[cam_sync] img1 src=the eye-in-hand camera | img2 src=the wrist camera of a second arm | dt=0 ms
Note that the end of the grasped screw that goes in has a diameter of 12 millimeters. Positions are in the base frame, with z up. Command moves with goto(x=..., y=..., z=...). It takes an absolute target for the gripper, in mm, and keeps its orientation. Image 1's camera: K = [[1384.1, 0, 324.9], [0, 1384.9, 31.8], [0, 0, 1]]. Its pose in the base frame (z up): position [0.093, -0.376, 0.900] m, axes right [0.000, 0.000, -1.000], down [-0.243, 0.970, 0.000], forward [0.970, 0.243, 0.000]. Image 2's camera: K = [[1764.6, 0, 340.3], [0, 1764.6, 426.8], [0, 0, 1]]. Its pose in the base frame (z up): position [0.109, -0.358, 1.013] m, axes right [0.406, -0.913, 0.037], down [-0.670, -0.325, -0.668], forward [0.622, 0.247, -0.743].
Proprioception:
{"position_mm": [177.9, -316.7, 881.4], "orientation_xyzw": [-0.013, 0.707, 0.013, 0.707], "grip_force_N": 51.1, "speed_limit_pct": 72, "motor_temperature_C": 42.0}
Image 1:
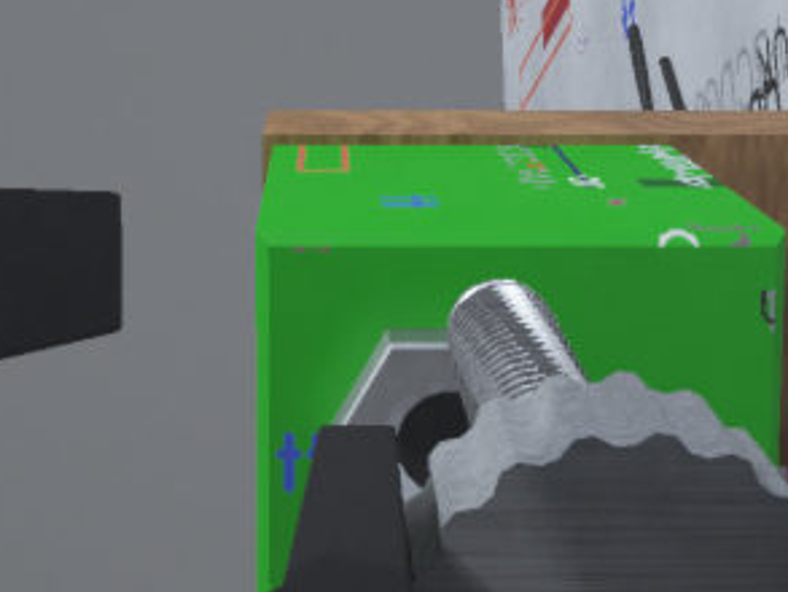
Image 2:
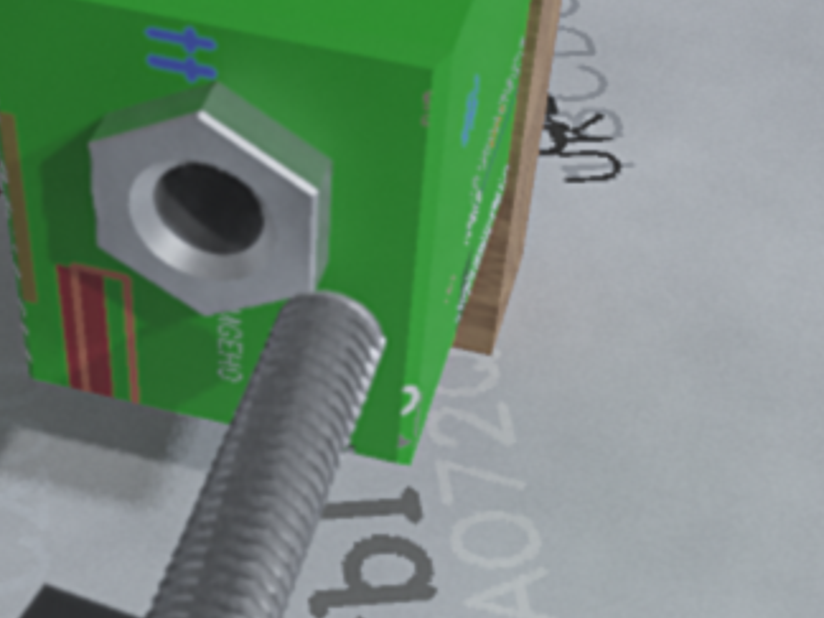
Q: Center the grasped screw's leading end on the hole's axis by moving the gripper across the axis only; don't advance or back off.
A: goto(x=175.5, y=-300.2, z=885.7)
